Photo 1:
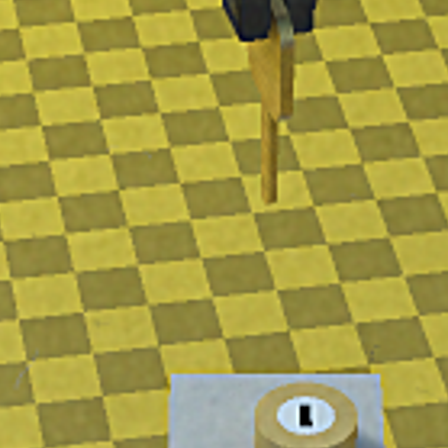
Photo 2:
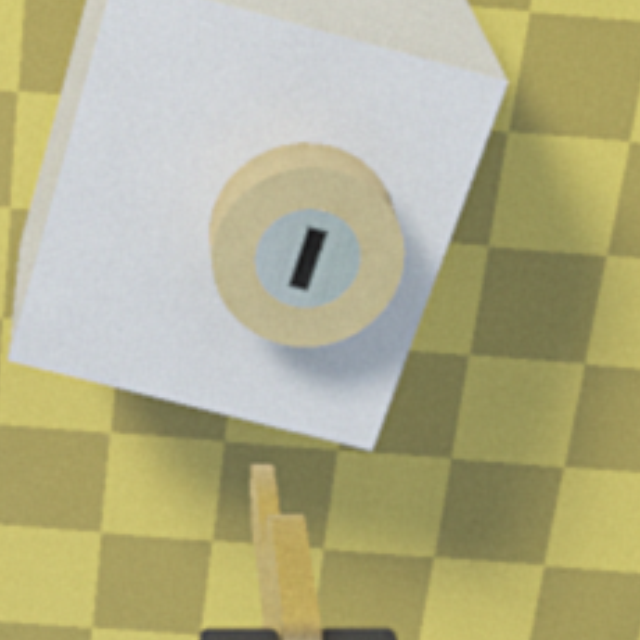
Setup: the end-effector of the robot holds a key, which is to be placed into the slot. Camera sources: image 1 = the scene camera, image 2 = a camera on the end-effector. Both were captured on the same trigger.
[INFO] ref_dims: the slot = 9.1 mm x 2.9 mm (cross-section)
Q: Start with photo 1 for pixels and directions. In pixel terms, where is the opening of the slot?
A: (305, 415)
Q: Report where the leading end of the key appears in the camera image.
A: (267, 201)
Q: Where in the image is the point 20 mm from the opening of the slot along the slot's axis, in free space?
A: (307, 354)
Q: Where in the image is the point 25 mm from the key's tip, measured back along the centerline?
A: (269, 113)
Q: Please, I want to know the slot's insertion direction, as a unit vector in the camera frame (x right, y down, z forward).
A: [0.03, 0.74, 0.67]
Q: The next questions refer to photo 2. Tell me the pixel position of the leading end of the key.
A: (260, 475)
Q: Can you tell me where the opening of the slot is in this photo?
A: (307, 258)
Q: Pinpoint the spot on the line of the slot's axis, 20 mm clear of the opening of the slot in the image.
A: (319, 318)
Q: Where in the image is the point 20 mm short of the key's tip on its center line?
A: (272, 568)
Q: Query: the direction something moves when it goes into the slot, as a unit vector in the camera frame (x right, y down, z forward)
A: [0.00, -0.47, 0.88]
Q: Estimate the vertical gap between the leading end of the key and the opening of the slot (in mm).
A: 67.5
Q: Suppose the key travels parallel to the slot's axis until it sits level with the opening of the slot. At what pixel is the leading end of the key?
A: (232, 243)
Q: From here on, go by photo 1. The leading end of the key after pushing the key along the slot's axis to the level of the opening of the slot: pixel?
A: (264, 416)
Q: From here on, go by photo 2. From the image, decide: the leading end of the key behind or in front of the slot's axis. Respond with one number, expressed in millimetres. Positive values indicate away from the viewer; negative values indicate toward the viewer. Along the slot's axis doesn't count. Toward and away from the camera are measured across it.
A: -4.1
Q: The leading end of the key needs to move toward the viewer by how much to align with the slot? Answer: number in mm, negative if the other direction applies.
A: -4.1
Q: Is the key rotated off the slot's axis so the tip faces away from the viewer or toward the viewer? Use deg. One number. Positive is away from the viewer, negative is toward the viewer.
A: 0
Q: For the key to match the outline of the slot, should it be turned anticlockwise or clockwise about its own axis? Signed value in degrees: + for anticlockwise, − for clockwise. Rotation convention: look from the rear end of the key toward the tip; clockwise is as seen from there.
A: -15
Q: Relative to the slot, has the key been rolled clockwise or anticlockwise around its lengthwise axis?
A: anticlockwise
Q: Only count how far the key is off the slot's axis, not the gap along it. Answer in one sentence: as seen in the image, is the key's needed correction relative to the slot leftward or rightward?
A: Its needed correction is rightward.
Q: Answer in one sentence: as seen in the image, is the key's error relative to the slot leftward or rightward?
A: Its error is leftward.
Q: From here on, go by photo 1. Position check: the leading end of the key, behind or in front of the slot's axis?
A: in front
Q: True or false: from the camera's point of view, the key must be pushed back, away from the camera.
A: True
